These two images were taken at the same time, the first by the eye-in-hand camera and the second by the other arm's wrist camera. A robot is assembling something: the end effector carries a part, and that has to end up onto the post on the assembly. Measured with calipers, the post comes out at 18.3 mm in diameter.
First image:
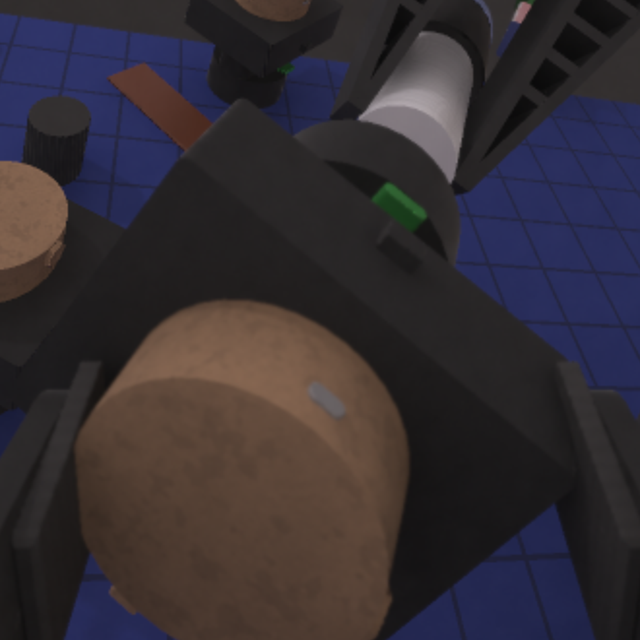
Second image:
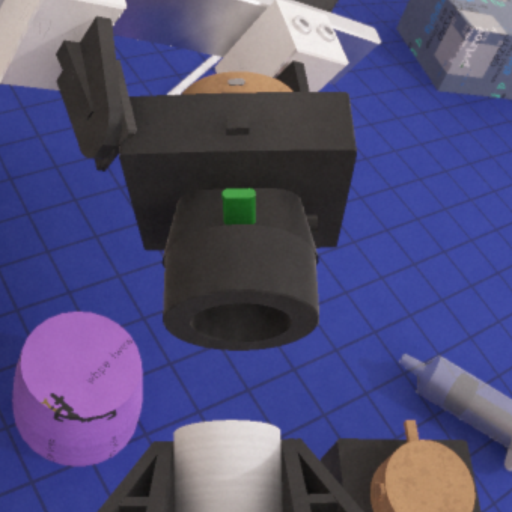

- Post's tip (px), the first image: (400, 157)
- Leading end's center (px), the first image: (357, 214)
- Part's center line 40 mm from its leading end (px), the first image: (259, 439)
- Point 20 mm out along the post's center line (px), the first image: (378, 221)
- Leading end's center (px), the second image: (241, 324)
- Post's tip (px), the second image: (227, 433)
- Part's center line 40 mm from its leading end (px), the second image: (238, 147)
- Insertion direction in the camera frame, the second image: [0.00, 0.91, -0.41]
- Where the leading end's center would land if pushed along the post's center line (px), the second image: (244, 434)
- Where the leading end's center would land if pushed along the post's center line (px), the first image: (384, 149)
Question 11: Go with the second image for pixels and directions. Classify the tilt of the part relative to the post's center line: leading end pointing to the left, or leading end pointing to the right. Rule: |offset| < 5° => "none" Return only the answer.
none
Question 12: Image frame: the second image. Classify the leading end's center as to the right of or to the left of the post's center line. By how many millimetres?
Right, 2.9 mm
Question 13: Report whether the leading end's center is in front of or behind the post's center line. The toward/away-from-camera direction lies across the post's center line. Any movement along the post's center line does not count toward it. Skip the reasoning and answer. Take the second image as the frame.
Behind
